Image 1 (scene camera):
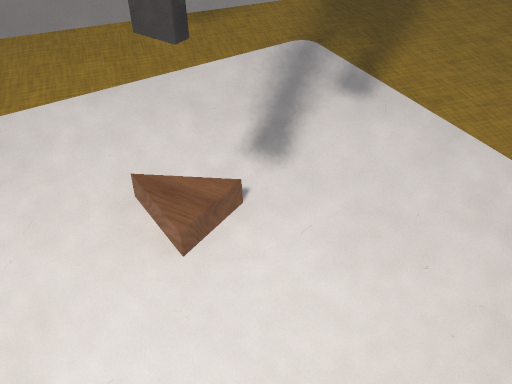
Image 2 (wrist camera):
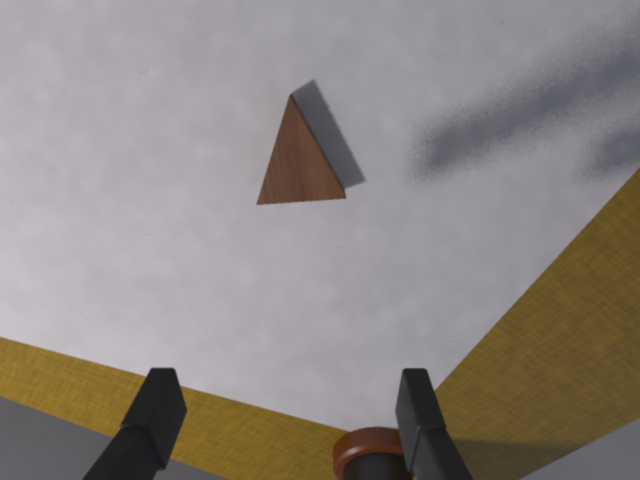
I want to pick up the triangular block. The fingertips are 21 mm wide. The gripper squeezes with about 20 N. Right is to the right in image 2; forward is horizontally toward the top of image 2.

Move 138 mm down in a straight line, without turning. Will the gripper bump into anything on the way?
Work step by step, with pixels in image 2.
Path of the gripper's tip: (290, 390) to (305, 219)
Height above the table: 132 mm to -6 mm
After 132 mm, a finger hits the table at (248, 208).
Answer: Yes
